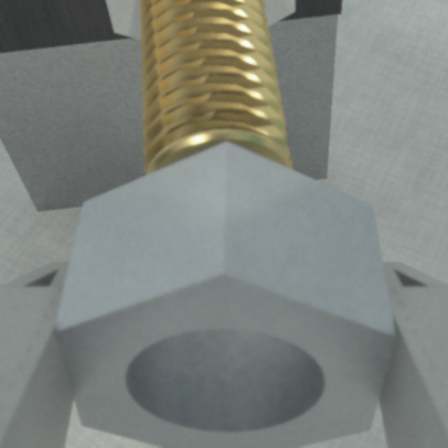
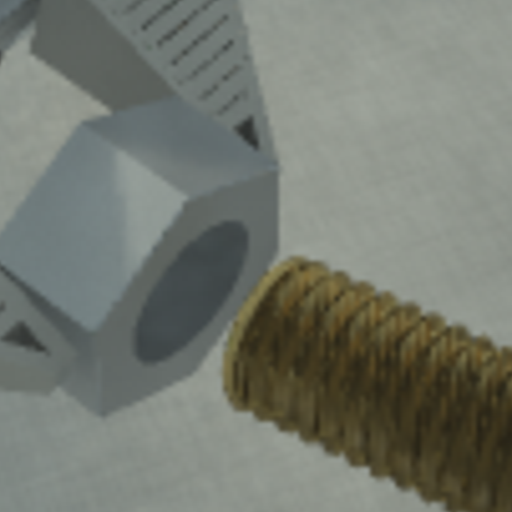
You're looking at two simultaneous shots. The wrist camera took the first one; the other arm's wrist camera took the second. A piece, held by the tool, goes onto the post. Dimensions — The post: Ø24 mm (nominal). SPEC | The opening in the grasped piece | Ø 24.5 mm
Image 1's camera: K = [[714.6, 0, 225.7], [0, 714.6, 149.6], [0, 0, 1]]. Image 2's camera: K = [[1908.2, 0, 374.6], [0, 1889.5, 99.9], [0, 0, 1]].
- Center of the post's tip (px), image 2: (267, 330)
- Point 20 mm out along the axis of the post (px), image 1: (232, 300)
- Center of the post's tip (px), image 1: (220, 183)
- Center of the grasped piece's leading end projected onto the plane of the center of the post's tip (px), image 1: (220, 181)
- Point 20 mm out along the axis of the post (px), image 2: (154, 277)
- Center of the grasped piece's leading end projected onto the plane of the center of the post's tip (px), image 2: (267, 327)
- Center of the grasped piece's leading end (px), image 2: (192, 292)
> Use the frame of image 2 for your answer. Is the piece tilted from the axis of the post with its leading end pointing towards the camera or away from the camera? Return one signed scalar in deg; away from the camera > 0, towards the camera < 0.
5
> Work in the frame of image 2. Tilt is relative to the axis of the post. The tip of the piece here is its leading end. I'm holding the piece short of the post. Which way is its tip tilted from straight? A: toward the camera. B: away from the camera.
B
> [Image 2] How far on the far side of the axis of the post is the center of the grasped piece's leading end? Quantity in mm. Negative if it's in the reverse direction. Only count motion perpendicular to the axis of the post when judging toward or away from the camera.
-0.5
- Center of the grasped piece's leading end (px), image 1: (227, 254)
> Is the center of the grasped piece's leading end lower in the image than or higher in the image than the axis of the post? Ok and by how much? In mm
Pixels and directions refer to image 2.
0.3 mm higher
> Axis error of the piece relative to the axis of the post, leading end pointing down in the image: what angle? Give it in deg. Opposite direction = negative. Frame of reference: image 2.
10
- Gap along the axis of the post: 13.1 mm
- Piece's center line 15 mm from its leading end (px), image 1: (225, 346)
